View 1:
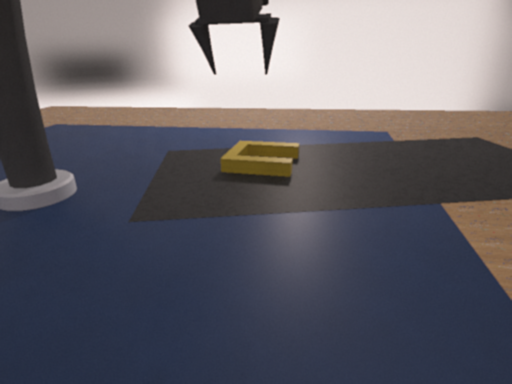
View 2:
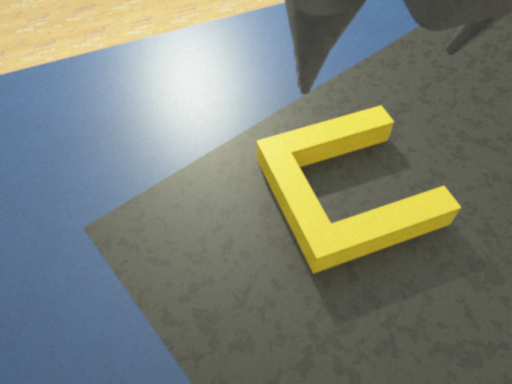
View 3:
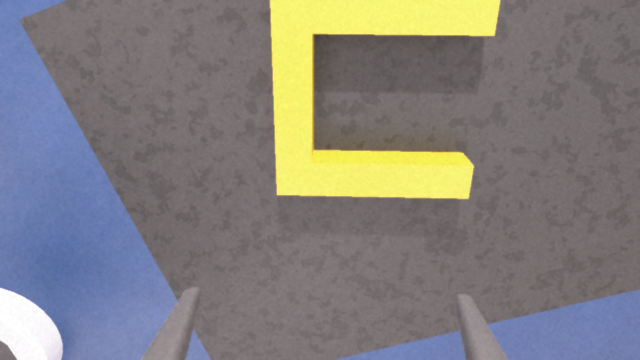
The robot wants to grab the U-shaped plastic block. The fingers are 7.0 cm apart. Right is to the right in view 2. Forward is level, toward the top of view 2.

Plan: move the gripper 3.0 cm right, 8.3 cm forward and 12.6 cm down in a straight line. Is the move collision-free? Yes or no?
No
